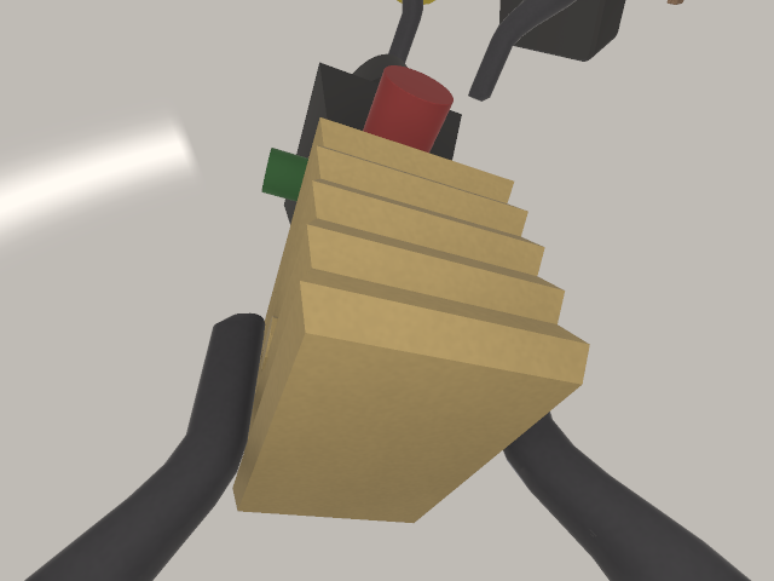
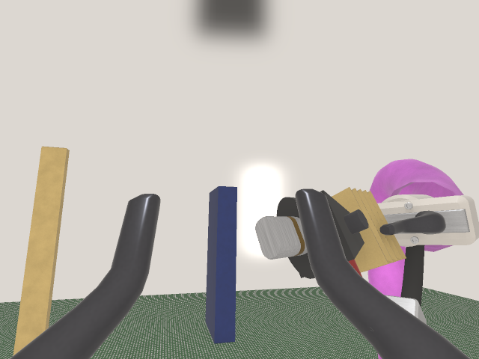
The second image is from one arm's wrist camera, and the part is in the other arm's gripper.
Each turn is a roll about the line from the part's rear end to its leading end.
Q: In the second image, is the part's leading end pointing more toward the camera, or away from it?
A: toward

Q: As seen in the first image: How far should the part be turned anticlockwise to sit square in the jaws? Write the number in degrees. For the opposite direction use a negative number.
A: 20

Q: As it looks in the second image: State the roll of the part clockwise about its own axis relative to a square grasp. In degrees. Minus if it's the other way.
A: -20
